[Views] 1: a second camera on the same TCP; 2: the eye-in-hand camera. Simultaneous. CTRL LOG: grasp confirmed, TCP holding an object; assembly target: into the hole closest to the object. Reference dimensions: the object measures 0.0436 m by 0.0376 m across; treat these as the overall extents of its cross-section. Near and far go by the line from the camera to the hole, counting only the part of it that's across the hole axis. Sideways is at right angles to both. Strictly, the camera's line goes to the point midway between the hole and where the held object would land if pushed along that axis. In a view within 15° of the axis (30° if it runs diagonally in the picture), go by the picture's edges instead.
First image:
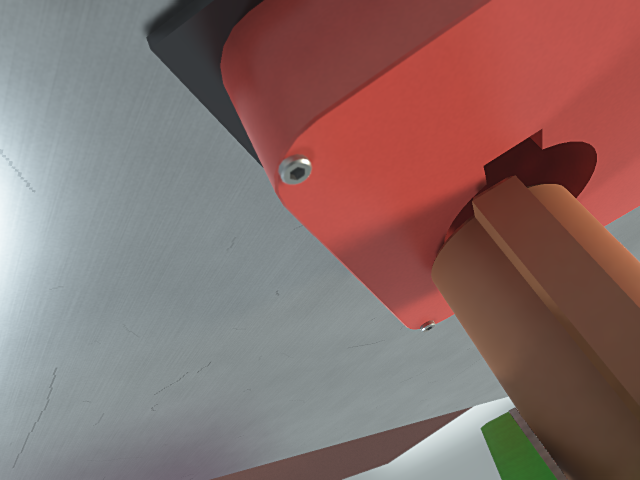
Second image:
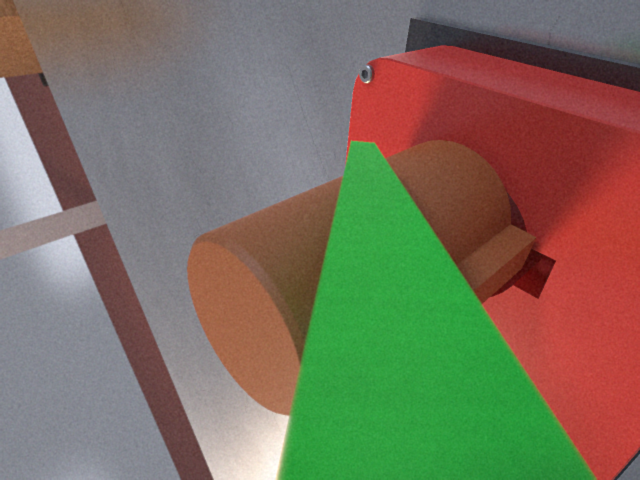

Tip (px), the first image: (496, 237)
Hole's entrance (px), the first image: (518, 209)
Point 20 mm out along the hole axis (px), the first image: (576, 276)
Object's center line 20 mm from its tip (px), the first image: (549, 303)
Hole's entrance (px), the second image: (456, 233)
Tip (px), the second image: (446, 206)
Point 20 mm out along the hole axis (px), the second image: (413, 261)
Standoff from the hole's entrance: 1 mm
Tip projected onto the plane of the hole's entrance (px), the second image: (449, 205)
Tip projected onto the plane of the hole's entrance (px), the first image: (493, 233)

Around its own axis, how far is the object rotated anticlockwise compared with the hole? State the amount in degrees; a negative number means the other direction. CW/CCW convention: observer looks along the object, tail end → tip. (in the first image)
-2

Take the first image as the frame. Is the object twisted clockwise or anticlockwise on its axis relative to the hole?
Clockwise

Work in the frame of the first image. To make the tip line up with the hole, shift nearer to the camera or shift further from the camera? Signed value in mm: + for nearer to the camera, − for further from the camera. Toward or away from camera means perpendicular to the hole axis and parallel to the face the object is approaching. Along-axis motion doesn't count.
3

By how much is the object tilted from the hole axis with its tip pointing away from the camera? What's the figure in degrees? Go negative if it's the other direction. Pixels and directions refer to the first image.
0
